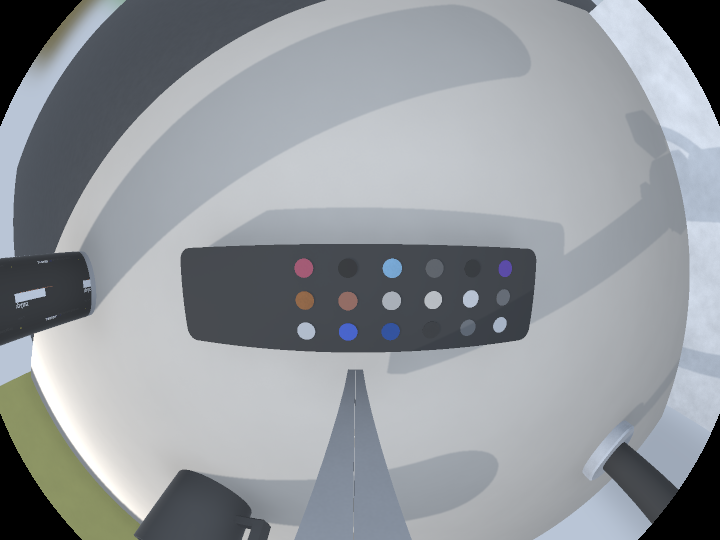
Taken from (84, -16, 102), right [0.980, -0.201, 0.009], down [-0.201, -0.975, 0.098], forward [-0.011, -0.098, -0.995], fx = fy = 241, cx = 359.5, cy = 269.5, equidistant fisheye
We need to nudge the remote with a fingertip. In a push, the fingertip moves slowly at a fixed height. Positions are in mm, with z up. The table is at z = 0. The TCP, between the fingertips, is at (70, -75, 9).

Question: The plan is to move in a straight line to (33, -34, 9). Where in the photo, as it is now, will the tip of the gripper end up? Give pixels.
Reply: (251, 311)

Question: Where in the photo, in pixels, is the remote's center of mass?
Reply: (358, 296)

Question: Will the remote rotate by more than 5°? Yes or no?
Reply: Yes

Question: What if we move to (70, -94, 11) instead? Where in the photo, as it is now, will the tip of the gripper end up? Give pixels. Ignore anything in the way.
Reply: (363, 418)
